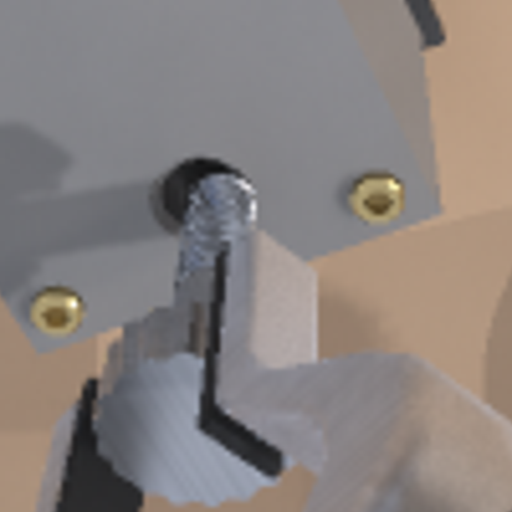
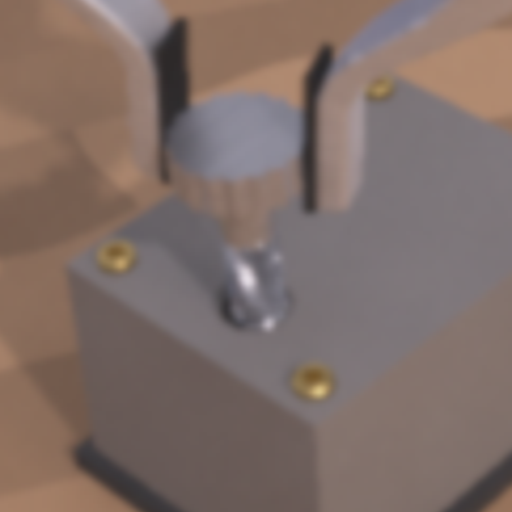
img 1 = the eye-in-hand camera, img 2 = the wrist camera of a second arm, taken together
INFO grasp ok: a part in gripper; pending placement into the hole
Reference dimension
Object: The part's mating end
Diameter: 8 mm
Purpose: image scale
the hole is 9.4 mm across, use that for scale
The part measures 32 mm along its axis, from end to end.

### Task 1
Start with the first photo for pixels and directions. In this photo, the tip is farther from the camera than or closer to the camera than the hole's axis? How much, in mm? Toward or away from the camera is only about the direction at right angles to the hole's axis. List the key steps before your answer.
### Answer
The first photo: tip at [222, 200], hole at [202, 201]
The second photo: tip at [260, 309], hole at [252, 302]
Let g be the gap along the axis, d the offset away from the first photo's camera, and s the offset to the right in the first photo
s ≈ 2.2 mm
In the first photo it looks -0.3 mm out along the axis: 0.6 g + 0.8 d - 0.01 s = -0.3
In the second photo it looks -1.1 mm out along the axis: 0.74 g - 0.13 d - 0.65 s = -1.1
Solving: g = 0.3 mm, d = -0.6 mm
Answer: 0.6 mm closer
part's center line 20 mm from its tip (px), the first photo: [208, 334]
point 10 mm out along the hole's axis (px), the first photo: [194, 260]
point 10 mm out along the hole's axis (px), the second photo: [248, 249]
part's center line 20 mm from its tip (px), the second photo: [245, 202]
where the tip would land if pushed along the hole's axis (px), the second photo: [260, 311]
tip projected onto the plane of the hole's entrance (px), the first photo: [222, 199]
